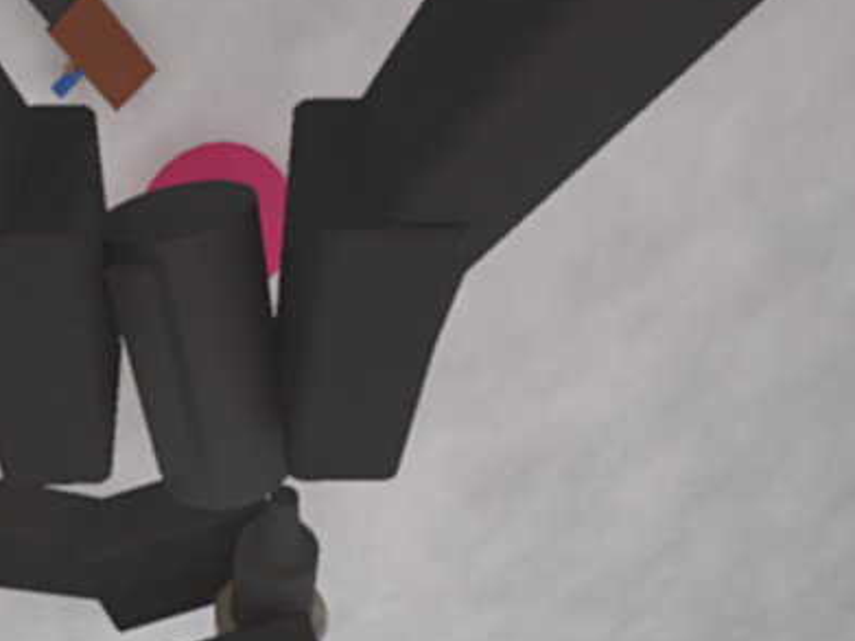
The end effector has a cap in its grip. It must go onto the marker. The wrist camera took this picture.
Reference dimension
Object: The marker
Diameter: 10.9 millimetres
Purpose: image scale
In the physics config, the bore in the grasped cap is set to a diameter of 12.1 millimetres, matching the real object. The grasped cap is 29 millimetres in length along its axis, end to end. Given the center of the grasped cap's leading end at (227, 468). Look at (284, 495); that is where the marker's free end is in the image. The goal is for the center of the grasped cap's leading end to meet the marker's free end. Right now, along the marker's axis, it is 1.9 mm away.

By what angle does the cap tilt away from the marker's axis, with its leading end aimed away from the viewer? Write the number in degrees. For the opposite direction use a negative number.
-10

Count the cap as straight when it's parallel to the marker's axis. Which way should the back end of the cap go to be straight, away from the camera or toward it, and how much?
Toward the camera, 10 degrees.

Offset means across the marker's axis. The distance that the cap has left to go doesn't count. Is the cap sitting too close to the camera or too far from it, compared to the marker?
Too far

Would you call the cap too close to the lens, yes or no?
No

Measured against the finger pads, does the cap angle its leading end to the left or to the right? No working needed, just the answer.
right

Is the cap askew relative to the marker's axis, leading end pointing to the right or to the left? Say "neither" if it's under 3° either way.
right

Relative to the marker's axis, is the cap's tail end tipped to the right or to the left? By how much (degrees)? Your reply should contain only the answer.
left, 11°

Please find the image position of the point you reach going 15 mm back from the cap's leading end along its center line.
(203, 348)

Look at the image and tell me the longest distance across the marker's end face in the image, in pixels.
30 px

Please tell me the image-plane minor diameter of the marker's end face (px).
23 px

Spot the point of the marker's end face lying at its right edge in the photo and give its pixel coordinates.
(299, 496)

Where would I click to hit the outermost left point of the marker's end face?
(269, 494)

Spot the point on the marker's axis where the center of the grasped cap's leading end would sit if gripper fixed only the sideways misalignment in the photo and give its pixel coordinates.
(285, 484)

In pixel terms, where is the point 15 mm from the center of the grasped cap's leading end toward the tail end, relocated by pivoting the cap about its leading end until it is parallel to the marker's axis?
(230, 362)

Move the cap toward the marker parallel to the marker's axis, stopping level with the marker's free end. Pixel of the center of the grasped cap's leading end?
(227, 479)

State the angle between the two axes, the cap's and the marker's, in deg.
14°
